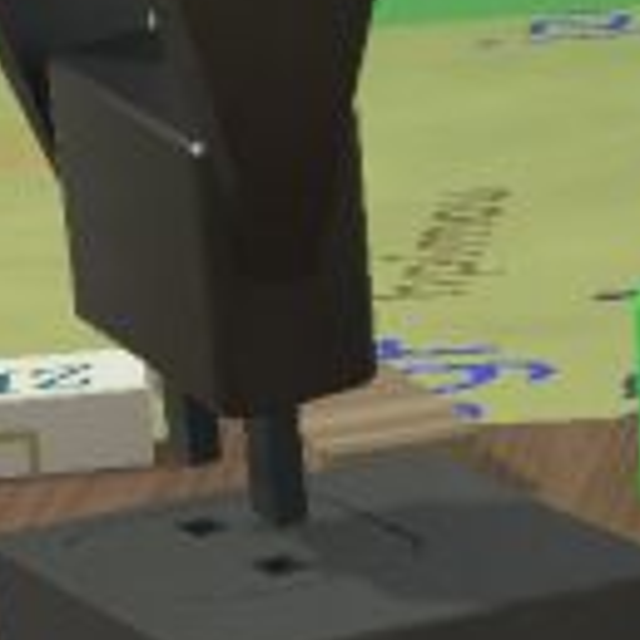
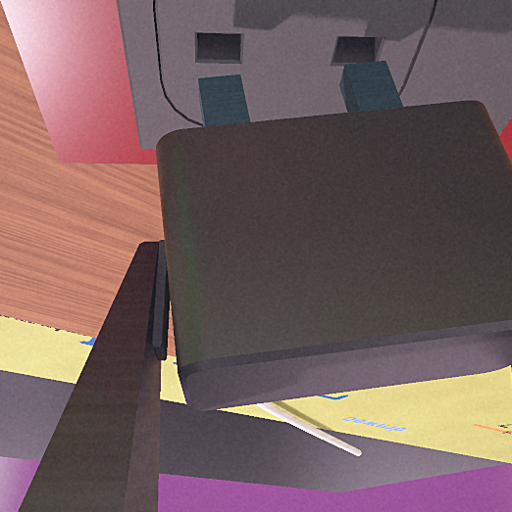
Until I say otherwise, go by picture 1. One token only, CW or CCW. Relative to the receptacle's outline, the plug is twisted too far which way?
CCW
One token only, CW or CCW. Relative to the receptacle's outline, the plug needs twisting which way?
CW
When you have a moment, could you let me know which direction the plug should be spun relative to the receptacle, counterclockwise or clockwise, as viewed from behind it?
Clockwise
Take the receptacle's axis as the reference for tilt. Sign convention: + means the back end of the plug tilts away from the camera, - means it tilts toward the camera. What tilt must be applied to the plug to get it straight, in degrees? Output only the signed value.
+9
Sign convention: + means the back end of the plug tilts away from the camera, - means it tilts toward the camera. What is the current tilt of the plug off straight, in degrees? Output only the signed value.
-9
